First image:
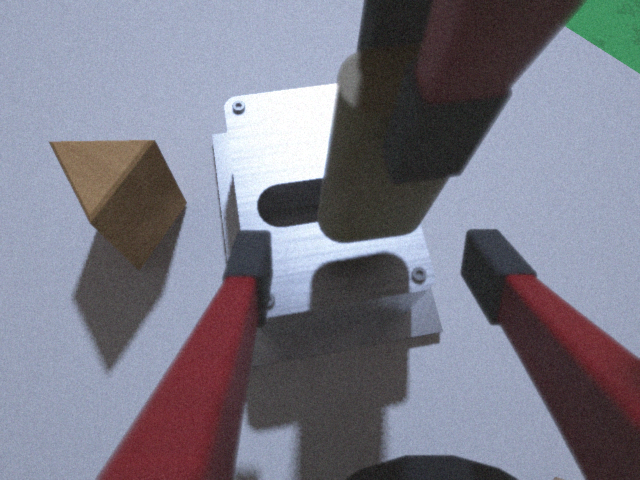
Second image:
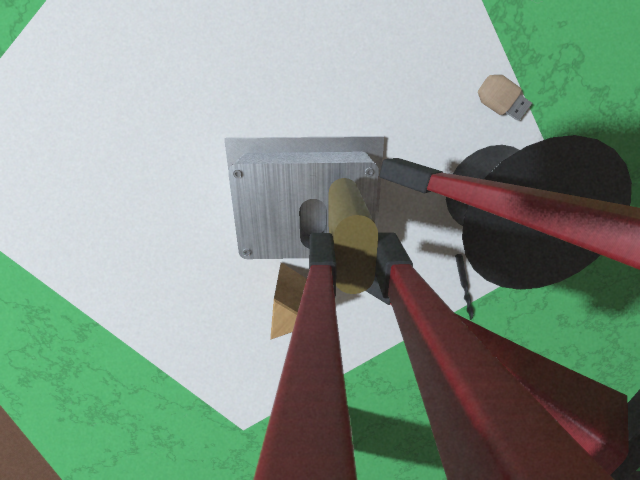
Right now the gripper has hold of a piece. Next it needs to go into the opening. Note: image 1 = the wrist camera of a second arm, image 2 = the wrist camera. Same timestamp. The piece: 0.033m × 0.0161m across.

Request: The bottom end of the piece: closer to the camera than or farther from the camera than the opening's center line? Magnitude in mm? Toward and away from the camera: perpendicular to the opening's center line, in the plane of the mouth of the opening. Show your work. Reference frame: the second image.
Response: The second image: tip at (343, 207), opening at (313, 224)
The first image: tip at (370, 215), opening at (305, 201)
Let g be the gap along the axis, d the offset away from the second image's camera, and s the offset to the right in the second image
s ≈ 18.4 mm
In the second image it looks -9.5 mm out along the axis: 0.38 g + 0.92 d - 0.11 s = -9.5
In the first image it looks -3.9 mm out along the axis: 0.44 g - 0.26 d - 0.86 s = -3.9
Solving: g = 17.9 mm, d = -15.5 mm
So: closer, 15.5 mm

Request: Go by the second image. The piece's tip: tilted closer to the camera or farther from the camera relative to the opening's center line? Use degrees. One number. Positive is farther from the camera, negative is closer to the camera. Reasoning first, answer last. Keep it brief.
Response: If it were straight, the piece would be seen about 20° from end-on
It's seen about 18° from end-on
Its rear end leans 20 - 18 = 2° closer to the camera, so its tip points farther from the camera
So: +2

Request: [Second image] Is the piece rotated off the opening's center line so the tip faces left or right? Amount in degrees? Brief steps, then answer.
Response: Tip at (343, 207)
50 mm back along its center line: (352, 244)
If it were straight, that would be at (353, 247)
The difference has a component of 0.9 px left
At about 2.45 px/mm, that's 0.9 / 2.45 = 0.4 mm
Its rear end leans asin(0.4 / 50) = 0° that way
So: 0°
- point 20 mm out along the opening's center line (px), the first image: (305, 173)
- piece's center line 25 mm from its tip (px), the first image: (386, 174)
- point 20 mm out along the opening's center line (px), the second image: (313, 238)
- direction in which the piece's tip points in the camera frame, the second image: [-0.01, -0.39, 0.92]
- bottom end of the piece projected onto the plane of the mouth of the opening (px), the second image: (340, 197)
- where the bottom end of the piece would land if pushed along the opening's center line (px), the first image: (363, 237)
